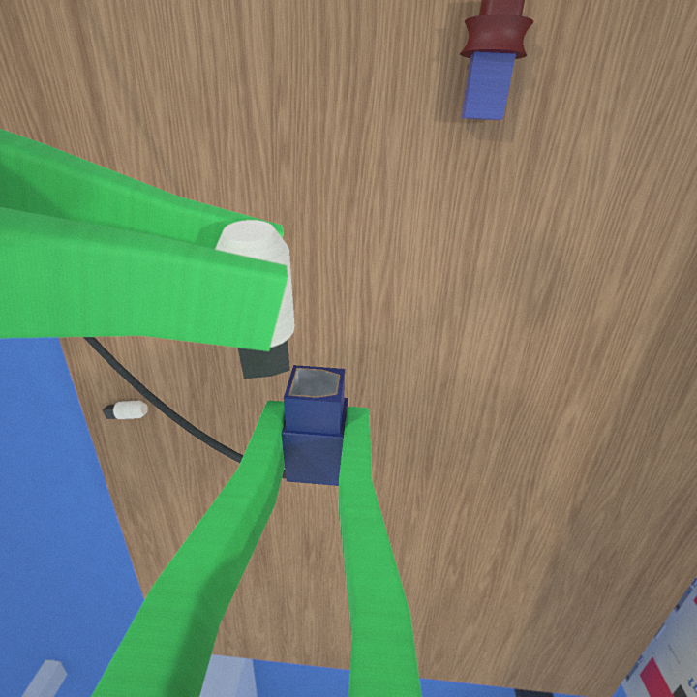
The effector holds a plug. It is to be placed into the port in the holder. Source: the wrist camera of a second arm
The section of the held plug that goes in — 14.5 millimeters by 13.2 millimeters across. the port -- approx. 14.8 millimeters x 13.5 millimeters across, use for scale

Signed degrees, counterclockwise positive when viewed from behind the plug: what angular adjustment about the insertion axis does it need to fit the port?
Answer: -14.1
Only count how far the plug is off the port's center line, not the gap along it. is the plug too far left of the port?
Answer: yes
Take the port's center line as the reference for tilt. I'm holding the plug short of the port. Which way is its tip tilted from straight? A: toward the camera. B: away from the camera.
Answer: B
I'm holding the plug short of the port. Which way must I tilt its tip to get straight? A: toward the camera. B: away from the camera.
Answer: A
